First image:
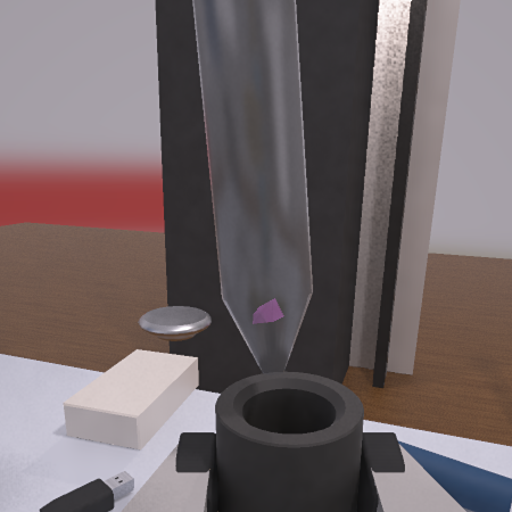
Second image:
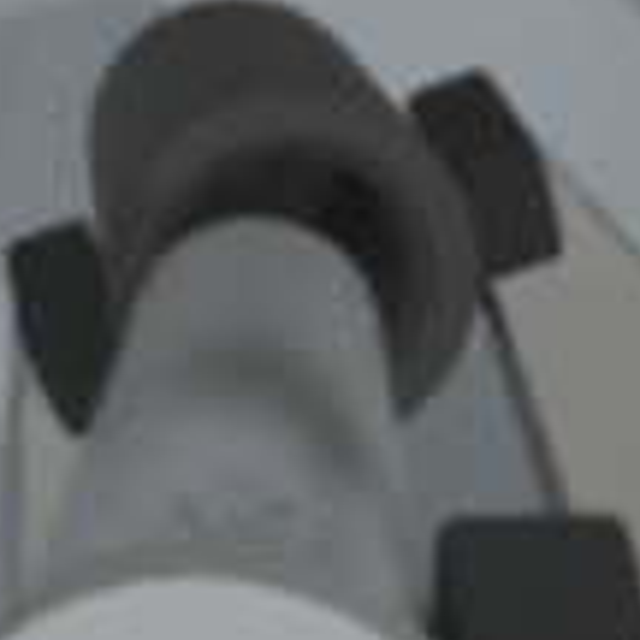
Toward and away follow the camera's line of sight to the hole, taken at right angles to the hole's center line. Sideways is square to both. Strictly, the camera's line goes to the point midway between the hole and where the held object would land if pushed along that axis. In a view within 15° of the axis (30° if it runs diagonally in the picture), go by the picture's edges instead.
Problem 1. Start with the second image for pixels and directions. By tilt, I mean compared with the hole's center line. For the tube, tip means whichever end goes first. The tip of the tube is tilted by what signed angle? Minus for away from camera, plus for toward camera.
-6°
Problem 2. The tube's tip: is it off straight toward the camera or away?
Away, by 6°.
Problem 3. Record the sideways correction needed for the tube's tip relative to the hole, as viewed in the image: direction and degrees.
Left, 4°
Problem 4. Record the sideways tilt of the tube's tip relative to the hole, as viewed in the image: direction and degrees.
Right, 4°
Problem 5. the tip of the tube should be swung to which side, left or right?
left
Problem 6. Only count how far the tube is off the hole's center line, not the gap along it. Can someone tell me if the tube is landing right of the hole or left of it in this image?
It's landing left of it.
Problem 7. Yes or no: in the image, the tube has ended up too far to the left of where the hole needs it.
Yes
